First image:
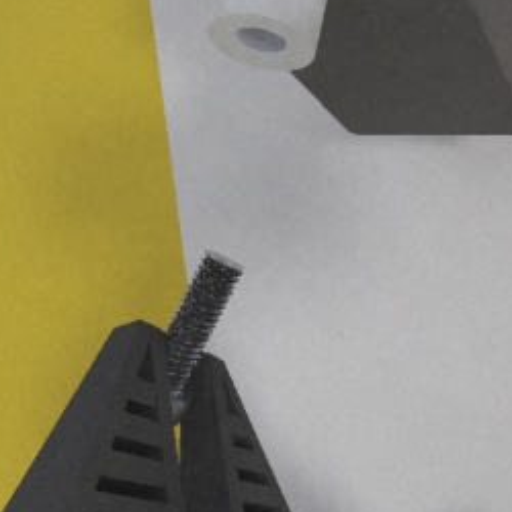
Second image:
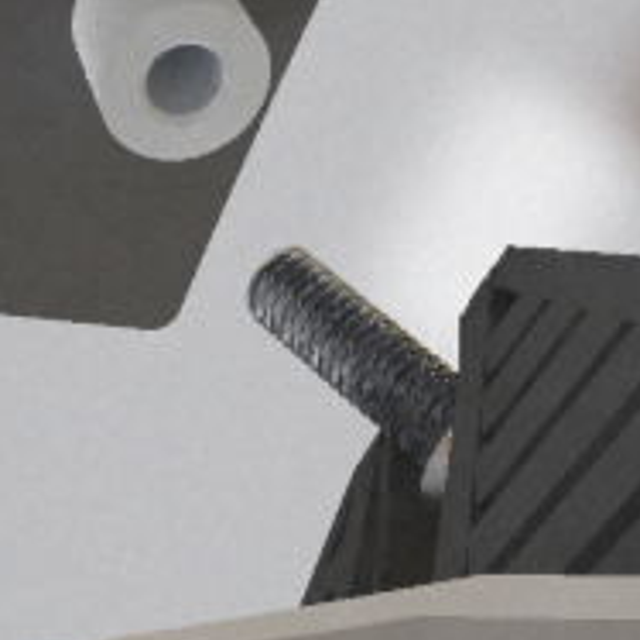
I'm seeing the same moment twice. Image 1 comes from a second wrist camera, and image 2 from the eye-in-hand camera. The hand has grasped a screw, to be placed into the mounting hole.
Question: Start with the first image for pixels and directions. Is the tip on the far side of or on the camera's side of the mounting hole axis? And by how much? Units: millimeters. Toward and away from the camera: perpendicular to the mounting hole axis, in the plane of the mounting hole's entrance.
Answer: camera's side, 0.5 mm

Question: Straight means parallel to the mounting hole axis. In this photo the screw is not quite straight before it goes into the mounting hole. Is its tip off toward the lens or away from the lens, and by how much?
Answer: Toward the lens, 17°

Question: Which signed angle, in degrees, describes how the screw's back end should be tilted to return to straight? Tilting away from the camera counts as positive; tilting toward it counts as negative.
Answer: -17°

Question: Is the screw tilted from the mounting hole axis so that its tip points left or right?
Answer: right

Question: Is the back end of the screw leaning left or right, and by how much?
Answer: Left, 11°
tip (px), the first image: x=225, y=259
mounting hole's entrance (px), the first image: x=260, y=43
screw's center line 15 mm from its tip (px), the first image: x=174, y=358
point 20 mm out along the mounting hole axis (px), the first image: x=226, y=171
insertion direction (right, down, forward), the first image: [0.28, -0.92, 0.28]
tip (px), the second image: x=277, y=281
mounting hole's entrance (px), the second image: x=186, y=83
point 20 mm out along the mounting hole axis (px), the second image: x=251, y=208
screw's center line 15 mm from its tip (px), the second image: x=430, y=411
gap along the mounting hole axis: 31.6 mm
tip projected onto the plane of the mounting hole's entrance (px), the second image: x=165, y=65
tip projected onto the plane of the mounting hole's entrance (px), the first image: x=280, y=47

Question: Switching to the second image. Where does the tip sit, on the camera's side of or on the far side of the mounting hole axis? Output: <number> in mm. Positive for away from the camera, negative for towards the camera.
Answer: -2.8
